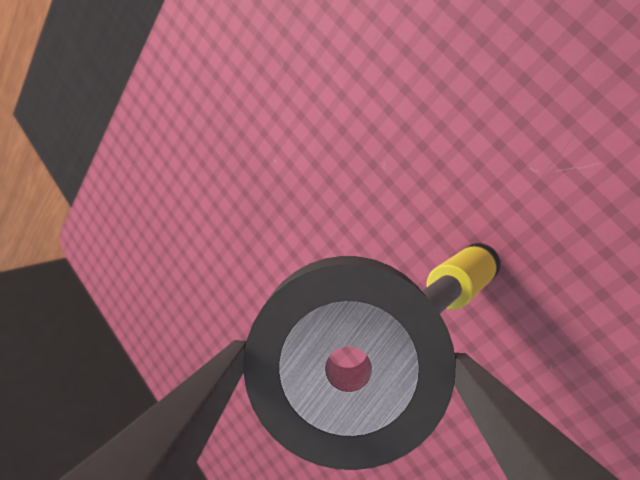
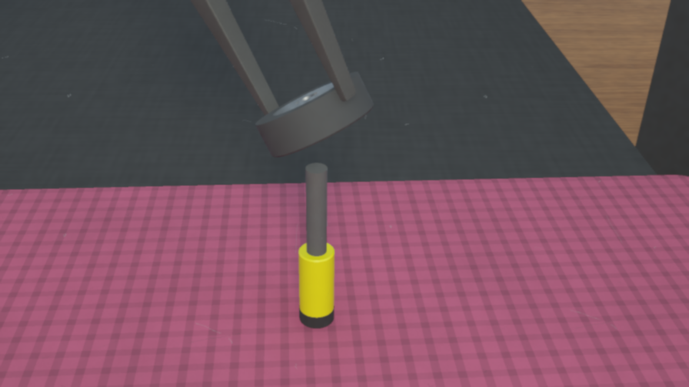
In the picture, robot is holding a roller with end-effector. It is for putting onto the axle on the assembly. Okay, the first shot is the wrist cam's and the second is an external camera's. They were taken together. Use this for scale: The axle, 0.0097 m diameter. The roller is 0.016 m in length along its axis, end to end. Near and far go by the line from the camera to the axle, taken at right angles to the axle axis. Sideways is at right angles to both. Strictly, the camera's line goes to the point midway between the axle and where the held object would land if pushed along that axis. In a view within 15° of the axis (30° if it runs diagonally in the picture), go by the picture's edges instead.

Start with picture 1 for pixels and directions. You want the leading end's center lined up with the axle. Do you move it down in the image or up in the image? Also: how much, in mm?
4 mm down
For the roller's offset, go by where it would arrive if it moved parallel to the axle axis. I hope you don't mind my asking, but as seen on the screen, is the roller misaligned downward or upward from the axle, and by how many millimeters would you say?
Upward, 4 mm
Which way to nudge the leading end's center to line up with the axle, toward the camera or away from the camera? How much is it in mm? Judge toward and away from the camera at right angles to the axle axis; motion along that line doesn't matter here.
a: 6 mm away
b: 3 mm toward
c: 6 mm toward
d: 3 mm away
b
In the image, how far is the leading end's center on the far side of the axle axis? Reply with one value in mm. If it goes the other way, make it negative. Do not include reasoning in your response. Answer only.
3
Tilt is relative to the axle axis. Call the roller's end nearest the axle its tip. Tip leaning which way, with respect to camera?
Away from the camera.
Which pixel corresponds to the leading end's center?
[347, 347]
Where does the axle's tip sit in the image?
[397, 328]
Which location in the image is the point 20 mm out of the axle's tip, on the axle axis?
[365, 355]
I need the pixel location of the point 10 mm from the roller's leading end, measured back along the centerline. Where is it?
[348, 360]
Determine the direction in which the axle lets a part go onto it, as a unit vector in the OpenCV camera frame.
[0.55, -0.19, 0.82]
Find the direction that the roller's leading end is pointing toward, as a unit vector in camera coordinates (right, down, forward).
[0.04, -0.10, 0.99]
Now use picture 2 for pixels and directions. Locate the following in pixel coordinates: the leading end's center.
[323, 130]
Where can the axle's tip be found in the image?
[316, 168]
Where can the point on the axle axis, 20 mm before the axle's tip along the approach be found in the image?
[316, 127]
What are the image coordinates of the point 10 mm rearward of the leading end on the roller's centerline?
[312, 109]
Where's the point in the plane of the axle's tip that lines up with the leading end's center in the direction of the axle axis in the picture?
[322, 172]
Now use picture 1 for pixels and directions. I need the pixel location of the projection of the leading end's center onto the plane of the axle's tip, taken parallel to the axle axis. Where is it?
[382, 322]
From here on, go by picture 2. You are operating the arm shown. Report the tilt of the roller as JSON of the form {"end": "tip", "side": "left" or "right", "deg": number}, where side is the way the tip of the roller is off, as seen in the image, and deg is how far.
{"end": "tip", "side": "right", "deg": 27}
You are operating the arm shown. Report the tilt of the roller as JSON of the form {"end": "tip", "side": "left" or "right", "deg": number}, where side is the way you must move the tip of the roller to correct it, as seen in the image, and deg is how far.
{"end": "tip", "side": "left", "deg": 27}
